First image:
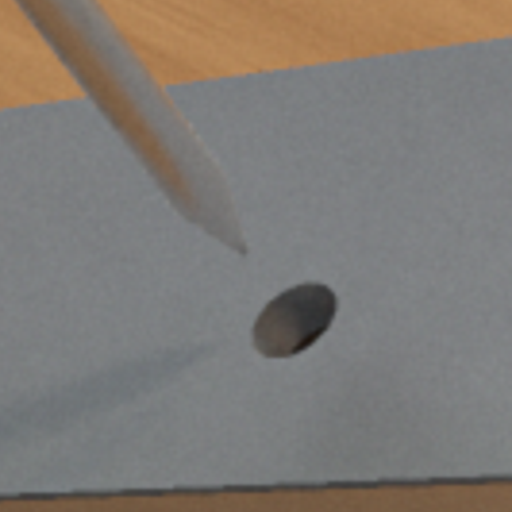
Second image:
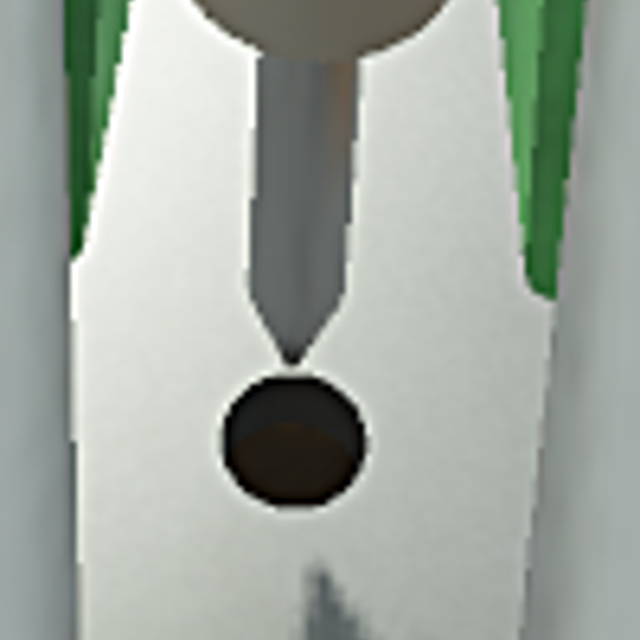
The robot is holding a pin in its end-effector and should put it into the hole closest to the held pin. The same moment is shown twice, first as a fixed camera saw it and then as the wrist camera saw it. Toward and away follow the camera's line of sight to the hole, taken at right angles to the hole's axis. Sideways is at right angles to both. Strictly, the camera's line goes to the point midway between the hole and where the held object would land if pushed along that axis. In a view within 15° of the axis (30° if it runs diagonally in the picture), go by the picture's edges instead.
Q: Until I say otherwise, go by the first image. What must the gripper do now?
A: It's lined up and straight, so push it straight in.
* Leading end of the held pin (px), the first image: (244, 252)
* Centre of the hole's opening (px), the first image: (293, 320)
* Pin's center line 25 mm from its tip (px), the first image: (75, 26)
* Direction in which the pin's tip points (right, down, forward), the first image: [0.51, 0.59, 0.63]
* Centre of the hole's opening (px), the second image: (293, 440)
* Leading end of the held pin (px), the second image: (291, 361)
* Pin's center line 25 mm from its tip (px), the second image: (309, 71)
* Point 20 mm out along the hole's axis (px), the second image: (308, 228)
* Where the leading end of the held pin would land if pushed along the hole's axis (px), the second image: (286, 441)
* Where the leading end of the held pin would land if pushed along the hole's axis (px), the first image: (294, 316)
